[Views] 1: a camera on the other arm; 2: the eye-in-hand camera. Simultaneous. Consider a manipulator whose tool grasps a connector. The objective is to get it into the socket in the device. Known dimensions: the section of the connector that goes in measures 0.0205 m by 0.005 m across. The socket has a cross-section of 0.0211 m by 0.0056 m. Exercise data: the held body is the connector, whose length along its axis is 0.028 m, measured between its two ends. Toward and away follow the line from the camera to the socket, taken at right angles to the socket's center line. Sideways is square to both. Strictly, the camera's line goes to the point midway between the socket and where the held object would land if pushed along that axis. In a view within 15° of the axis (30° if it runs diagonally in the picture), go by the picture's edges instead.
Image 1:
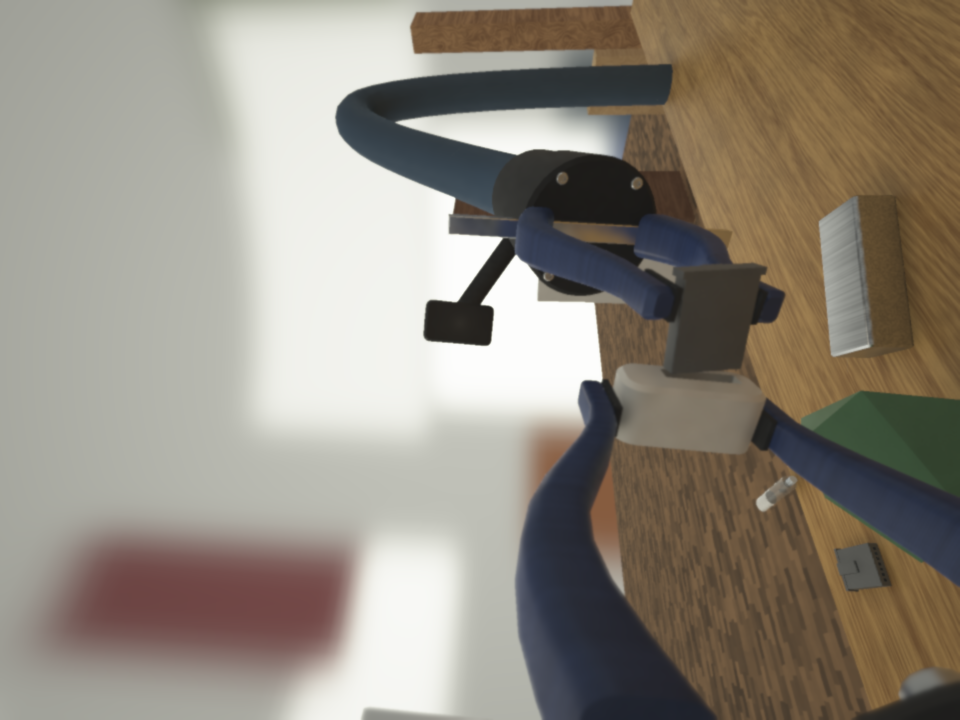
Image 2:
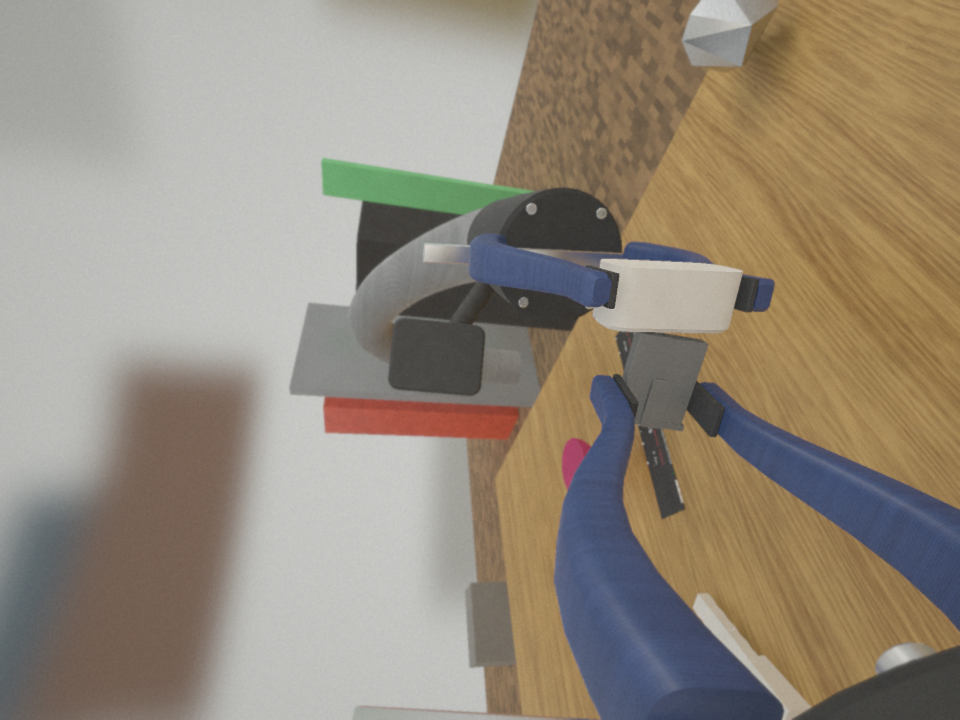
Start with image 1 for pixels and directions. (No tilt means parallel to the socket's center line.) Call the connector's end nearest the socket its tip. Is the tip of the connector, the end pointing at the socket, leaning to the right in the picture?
Yes

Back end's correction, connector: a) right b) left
a

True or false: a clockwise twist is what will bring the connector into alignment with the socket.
True
